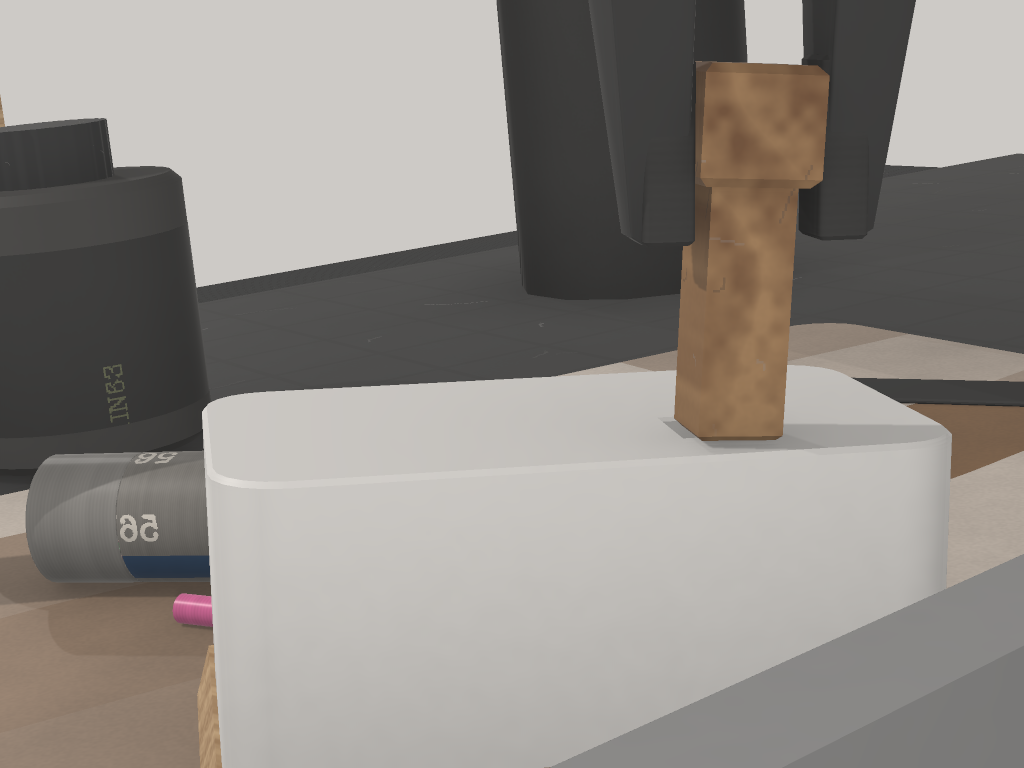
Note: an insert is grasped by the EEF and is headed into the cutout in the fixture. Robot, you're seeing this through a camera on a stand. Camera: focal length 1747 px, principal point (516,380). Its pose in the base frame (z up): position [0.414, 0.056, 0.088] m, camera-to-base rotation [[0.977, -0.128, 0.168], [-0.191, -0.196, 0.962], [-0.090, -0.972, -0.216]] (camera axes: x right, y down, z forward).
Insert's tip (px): (727,432)
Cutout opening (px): (714,425)
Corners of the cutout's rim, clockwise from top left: (661,418), (742,413), (770,432), (685,437)
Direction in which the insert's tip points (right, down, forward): [-0.03, 0.98, 0.19]
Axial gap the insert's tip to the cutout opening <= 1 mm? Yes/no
Yes
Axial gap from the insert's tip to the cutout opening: 0 mm
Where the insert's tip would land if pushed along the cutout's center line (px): (727,435)
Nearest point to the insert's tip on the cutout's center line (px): (714,421)
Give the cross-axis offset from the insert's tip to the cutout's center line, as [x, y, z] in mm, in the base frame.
[0.2, 5.2, 0.0]
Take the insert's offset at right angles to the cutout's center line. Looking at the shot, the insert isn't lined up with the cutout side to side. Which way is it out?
Right
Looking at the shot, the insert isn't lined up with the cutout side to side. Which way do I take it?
Left
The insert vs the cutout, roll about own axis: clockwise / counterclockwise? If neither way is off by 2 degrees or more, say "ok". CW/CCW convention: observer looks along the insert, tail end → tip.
ok
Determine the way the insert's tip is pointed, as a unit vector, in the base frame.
[-0.13, 0.00, -0.99]
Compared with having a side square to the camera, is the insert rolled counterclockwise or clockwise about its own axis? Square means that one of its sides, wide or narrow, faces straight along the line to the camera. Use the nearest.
Counterclockwise
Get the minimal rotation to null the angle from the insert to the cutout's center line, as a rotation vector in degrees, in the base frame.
[0, -3, 0]
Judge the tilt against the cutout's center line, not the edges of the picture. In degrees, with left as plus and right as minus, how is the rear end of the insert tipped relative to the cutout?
-3°
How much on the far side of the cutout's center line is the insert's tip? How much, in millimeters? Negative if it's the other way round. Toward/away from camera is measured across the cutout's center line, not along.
-5
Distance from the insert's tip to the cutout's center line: 5 mm
